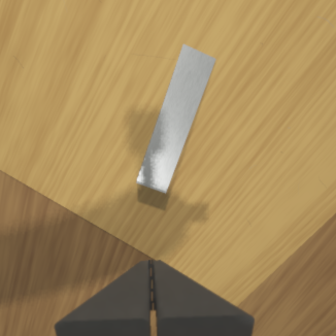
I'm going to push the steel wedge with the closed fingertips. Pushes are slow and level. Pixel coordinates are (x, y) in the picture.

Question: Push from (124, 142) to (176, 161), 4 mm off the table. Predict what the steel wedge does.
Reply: It slides, and turns counterclockwise by about 35° (seen from above).
